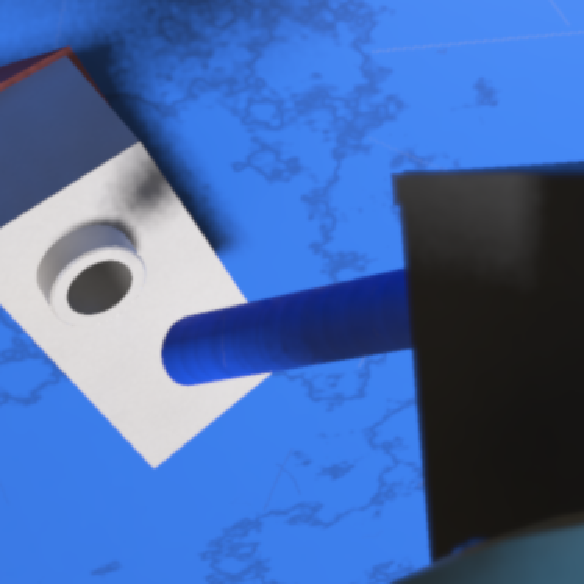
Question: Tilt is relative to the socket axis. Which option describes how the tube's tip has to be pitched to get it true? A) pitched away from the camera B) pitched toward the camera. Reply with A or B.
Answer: B
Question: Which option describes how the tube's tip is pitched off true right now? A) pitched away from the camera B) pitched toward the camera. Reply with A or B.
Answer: A
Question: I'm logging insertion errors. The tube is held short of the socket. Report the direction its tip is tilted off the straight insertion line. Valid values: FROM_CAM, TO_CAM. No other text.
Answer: FROM_CAM
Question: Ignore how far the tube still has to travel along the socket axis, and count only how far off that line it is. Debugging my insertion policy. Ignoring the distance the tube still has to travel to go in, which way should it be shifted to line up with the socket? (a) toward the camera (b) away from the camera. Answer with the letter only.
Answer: b
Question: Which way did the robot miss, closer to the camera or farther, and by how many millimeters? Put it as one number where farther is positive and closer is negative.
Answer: -2.8 mm
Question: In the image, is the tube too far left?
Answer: No
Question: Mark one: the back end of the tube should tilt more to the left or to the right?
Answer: left
